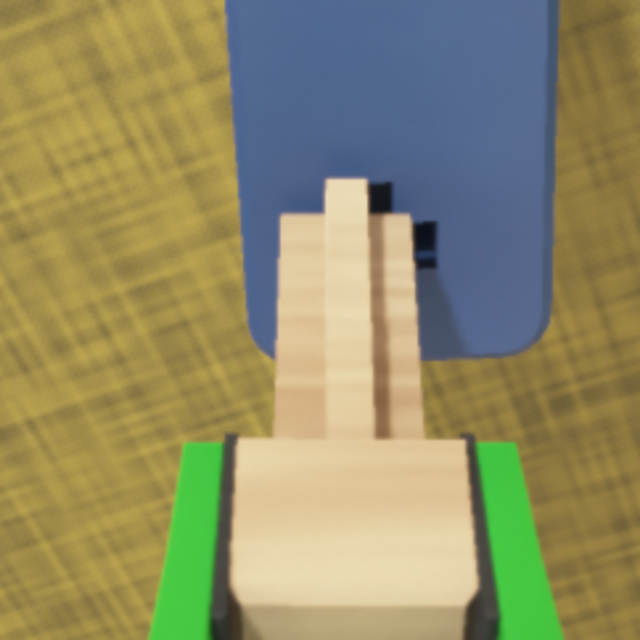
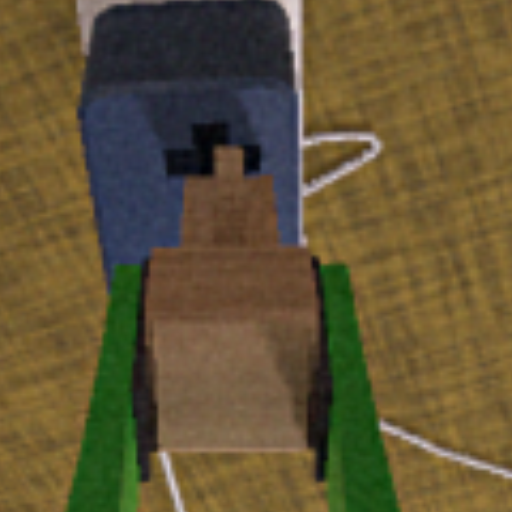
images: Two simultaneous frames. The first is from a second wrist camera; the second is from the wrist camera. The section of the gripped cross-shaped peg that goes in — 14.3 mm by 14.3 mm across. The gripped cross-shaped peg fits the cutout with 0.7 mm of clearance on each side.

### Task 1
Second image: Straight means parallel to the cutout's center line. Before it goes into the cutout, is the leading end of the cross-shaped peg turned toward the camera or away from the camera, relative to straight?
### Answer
away
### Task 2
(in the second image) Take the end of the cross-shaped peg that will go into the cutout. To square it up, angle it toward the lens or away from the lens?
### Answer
Toward the lens
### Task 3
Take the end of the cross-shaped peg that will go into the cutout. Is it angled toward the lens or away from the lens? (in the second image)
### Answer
Away from the lens
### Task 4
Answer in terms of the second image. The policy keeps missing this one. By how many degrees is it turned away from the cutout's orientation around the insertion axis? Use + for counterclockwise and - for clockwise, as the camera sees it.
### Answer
-3°
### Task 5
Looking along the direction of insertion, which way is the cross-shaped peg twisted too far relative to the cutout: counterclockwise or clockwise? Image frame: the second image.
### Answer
clockwise
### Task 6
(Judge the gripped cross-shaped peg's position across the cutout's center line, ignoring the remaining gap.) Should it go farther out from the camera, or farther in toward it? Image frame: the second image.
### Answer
Farther in toward the camera, 3 mm.
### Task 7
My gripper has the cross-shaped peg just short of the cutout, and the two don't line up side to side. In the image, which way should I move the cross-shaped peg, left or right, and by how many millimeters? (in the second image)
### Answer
Left, 3 mm
